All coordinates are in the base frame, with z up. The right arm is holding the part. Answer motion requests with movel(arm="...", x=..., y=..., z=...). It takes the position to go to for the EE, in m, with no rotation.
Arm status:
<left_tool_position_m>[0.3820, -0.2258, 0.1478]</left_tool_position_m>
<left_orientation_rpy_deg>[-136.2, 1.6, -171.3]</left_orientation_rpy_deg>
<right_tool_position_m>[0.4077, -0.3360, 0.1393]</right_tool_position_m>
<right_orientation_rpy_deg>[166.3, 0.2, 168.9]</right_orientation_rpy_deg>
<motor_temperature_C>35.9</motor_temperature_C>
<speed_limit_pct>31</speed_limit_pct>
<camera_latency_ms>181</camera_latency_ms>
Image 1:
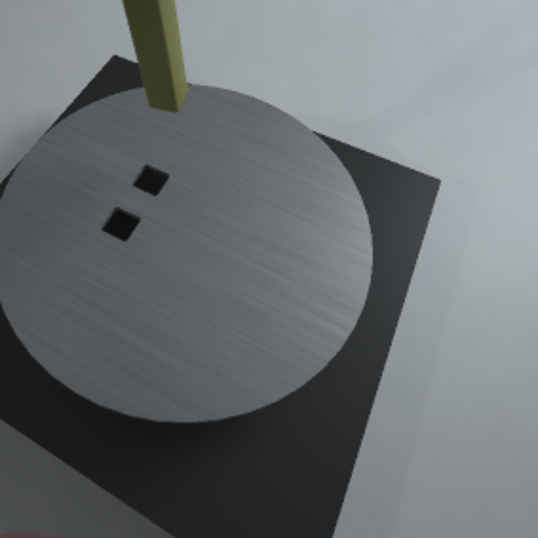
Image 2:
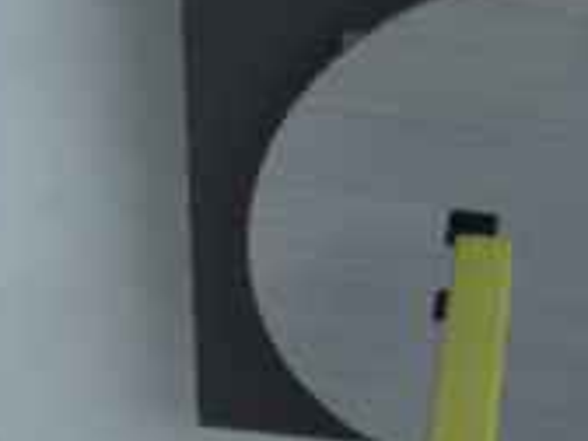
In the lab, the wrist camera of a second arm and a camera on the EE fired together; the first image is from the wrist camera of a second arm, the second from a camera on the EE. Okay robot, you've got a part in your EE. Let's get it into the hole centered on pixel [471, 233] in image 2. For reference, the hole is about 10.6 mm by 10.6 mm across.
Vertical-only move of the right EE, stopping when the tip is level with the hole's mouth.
movel(arm="right", x=0.4077, y=-0.3360, z=0.1109)
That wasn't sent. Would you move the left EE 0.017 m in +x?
movel(arm="left", x=0.3990, y=-0.2258, z=0.1478)
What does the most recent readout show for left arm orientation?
[-136.2, 1.6, -171.3]
